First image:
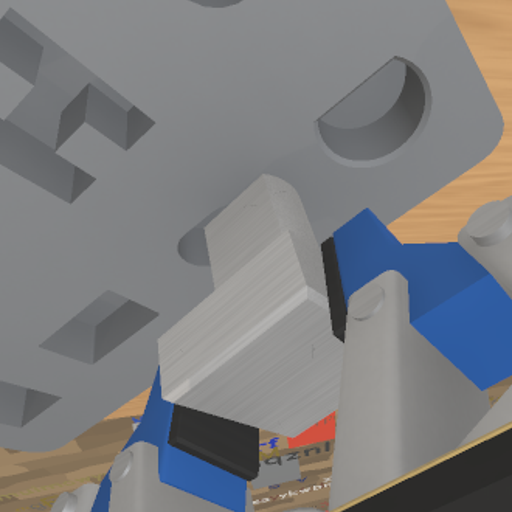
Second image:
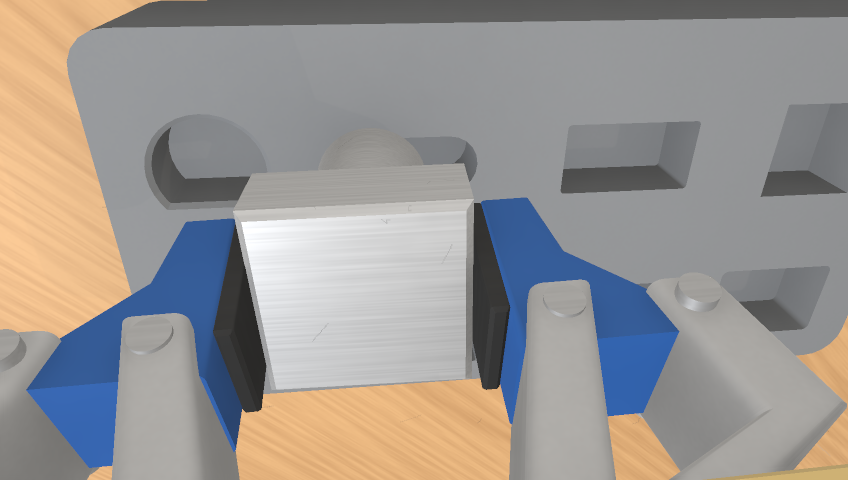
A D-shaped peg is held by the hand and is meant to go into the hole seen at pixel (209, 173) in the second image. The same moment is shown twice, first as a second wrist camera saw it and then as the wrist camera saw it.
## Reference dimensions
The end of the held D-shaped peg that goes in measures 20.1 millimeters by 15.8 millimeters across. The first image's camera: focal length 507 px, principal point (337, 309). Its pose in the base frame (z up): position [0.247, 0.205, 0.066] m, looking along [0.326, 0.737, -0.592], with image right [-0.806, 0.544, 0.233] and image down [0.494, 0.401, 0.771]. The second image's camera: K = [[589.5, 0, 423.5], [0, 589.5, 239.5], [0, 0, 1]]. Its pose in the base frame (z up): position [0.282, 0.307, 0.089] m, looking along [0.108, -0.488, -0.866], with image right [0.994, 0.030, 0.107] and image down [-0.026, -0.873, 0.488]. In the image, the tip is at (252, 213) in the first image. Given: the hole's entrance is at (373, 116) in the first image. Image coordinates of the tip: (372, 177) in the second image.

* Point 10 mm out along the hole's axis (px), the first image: (389, 147)
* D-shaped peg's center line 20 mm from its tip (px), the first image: (272, 283)
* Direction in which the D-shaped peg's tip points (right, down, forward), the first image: [-0.28, -0.74, 0.62]
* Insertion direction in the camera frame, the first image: [-0.23, -0.77, 0.59]
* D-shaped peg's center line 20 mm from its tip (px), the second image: (368, 228)
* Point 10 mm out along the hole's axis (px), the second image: (197, 196)
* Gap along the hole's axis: 2 mm
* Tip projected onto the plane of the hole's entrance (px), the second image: (371, 173)
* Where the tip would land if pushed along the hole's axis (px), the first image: (251, 206)

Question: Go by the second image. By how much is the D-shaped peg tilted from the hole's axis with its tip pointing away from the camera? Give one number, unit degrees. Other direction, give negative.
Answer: -1

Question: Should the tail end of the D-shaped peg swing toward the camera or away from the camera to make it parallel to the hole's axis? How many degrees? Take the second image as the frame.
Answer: 1° toward

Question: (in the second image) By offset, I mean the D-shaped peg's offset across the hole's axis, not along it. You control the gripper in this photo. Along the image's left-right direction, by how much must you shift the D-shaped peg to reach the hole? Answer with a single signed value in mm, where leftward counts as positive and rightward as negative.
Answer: +29 mm

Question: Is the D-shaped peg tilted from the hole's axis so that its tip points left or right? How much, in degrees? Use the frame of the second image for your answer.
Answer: 3° right

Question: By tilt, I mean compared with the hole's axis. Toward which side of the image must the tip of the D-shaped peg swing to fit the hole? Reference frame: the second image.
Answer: Left

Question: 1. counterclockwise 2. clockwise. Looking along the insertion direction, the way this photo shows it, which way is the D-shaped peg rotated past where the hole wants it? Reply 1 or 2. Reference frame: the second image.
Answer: 1

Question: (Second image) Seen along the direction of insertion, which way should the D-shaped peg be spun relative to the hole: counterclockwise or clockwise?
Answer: It should be spun clockwise.

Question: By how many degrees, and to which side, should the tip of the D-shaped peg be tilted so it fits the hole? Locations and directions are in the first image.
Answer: 3° to the right

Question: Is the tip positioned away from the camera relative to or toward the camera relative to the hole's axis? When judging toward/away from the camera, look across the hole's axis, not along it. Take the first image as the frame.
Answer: Away

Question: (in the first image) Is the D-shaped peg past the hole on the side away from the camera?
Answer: Yes
